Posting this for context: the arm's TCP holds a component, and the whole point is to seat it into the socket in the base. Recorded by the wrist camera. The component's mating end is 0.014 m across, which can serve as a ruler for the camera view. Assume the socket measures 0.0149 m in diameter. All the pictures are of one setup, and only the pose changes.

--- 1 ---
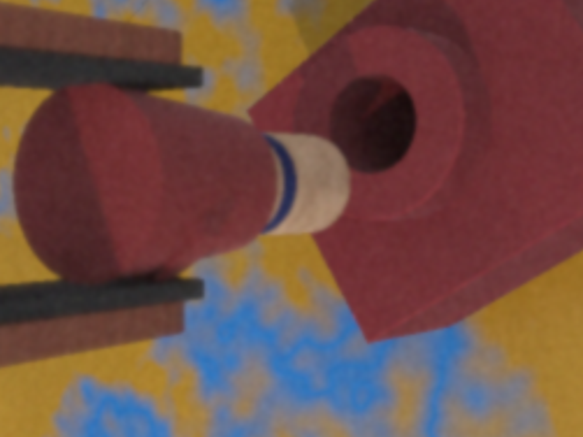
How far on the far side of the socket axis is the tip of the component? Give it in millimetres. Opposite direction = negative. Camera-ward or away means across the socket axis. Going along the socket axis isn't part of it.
+3.0
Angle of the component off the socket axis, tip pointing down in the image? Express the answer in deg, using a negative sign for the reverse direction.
+1
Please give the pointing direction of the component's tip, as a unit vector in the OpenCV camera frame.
[0.68, -0.05, 0.74]

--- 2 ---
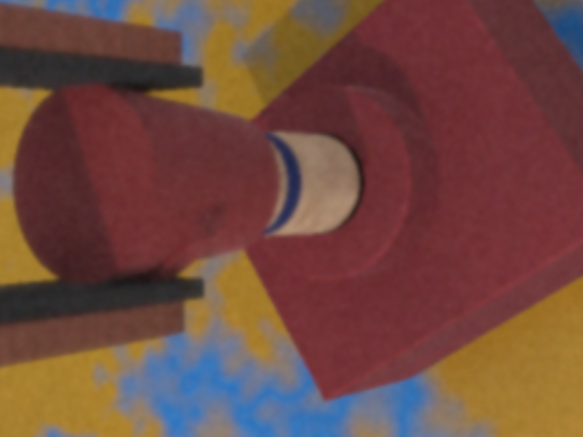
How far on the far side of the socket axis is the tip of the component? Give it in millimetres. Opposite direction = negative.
-2.2
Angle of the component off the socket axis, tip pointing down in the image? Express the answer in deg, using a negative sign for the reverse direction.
+1
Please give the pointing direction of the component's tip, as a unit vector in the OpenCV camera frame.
[0.71, -0.05, 0.70]

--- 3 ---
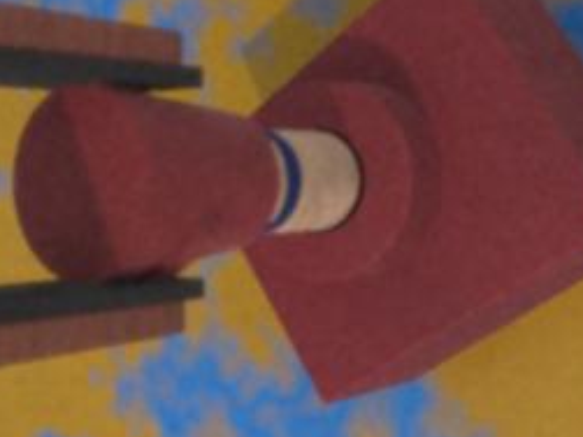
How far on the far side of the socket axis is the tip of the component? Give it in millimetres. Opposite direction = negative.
0.0
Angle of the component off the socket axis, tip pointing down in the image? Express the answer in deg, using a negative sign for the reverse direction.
0
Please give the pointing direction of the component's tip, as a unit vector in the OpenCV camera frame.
[0.71, -0.06, 0.70]

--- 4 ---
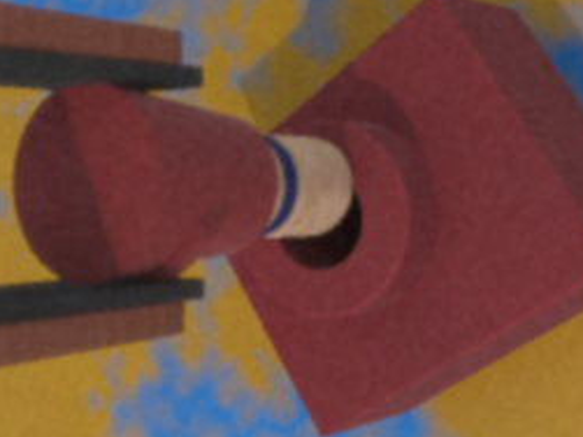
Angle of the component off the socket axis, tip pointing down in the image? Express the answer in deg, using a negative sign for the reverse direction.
+1
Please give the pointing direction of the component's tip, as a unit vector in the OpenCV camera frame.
[0.68, -0.05, 0.73]

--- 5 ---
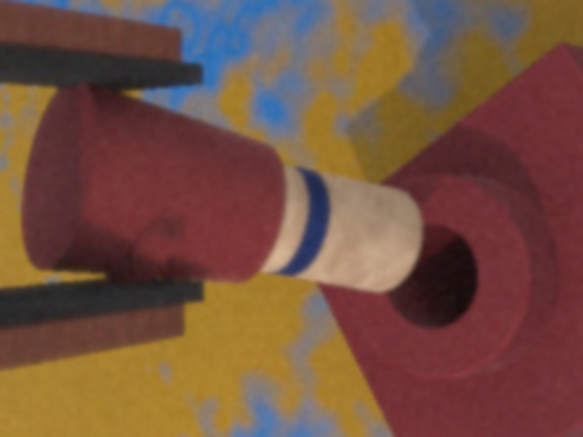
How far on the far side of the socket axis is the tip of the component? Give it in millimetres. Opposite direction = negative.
-0.4
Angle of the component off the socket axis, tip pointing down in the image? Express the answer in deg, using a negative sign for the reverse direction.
+10
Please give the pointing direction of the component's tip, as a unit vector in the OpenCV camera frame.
[0.91, 0.15, 0.38]

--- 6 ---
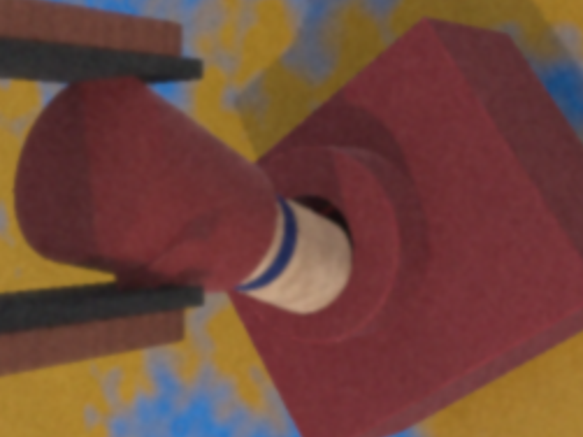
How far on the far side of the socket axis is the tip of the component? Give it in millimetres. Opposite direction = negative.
-1.4
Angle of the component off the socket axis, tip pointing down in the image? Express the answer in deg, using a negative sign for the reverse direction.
+17
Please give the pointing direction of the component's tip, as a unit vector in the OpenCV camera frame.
[0.67, 0.23, 0.70]

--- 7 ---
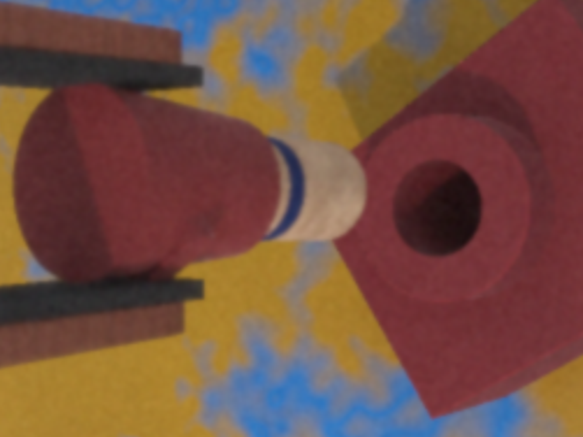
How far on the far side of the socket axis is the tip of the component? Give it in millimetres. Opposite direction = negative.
+5.9
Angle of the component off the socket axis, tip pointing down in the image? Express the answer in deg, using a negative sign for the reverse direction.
+2
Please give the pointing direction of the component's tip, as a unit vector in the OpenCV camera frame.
[0.74, -0.03, 0.68]

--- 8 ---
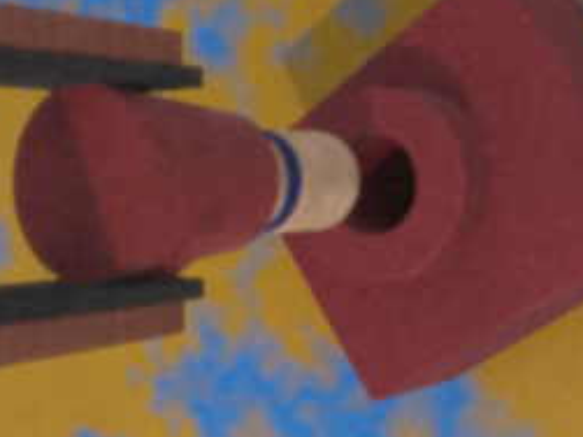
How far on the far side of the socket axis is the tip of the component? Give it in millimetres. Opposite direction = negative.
+2.8
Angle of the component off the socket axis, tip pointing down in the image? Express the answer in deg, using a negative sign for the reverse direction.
0
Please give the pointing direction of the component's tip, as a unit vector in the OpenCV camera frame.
[0.71, -0.06, 0.70]
